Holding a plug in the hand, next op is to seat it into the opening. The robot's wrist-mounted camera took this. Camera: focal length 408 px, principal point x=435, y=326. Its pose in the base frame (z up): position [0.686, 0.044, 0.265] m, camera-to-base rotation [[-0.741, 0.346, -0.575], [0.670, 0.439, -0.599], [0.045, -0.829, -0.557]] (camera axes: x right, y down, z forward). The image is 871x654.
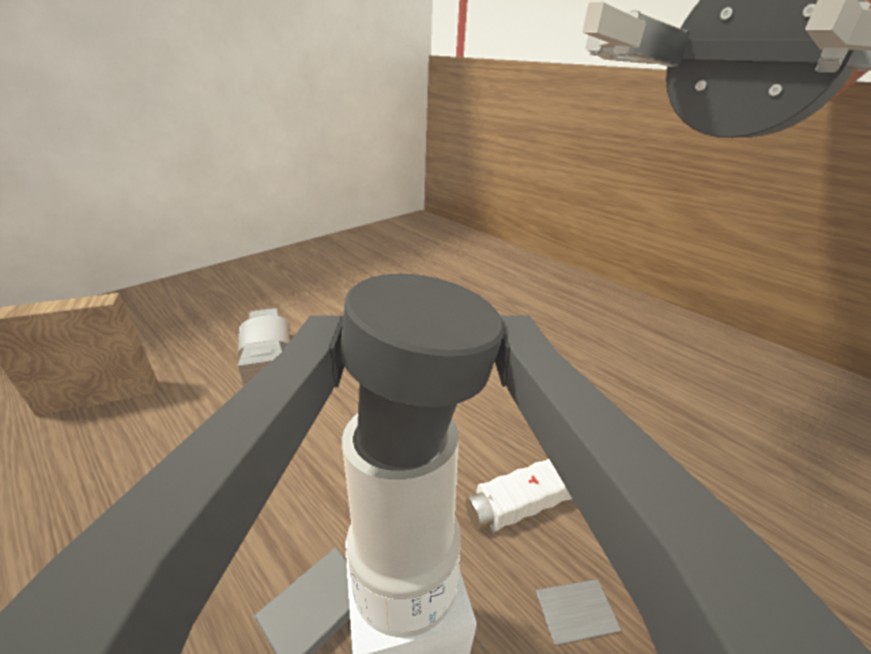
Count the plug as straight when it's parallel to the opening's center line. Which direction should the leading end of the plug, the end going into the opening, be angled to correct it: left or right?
right
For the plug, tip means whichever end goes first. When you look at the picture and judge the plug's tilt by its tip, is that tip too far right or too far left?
The tip is too far left.
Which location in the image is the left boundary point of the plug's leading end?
x=357, y=430
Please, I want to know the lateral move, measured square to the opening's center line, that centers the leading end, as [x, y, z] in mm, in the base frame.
[-1.7, -1.9, -0.3]
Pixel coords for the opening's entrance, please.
x=401, y=434
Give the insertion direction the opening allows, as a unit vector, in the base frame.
[0.06, 0.11, -0.99]
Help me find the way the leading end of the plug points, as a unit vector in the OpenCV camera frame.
[-0.20, 0.85, 0.49]
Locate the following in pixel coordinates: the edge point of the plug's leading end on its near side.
x=400, y=467
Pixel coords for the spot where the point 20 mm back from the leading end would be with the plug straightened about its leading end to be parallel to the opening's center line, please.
x=398, y=381
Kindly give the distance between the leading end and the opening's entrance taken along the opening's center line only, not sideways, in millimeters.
2.7
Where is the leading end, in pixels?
x=400, y=433
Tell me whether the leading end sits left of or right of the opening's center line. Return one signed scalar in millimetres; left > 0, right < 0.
+0.2
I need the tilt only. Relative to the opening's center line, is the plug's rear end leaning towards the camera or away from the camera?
Towards
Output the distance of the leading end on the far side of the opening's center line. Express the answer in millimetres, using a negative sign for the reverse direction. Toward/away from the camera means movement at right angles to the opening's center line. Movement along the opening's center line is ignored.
-2.5
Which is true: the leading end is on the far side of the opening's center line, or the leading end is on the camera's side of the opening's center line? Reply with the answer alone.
Camera's side
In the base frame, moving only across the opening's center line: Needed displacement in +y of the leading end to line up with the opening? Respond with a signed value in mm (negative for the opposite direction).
-1.9
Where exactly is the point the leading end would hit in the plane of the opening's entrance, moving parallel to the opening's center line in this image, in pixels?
x=400, y=439
